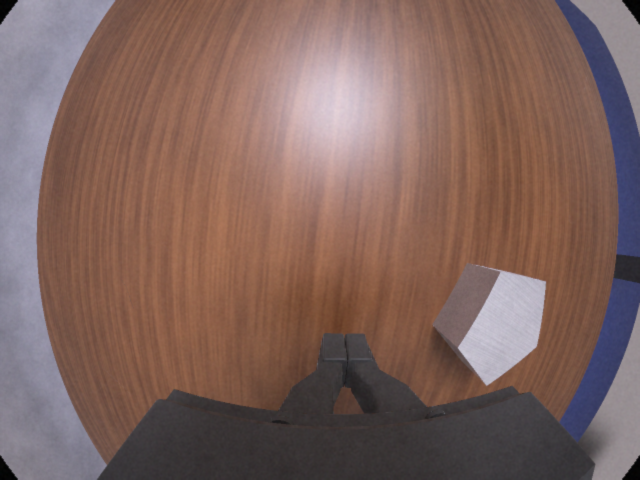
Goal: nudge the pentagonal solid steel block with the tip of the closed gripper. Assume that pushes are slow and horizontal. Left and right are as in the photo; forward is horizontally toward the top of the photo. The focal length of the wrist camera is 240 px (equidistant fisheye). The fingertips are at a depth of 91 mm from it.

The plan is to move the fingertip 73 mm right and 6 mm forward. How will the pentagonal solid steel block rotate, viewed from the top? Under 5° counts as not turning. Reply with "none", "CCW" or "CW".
none
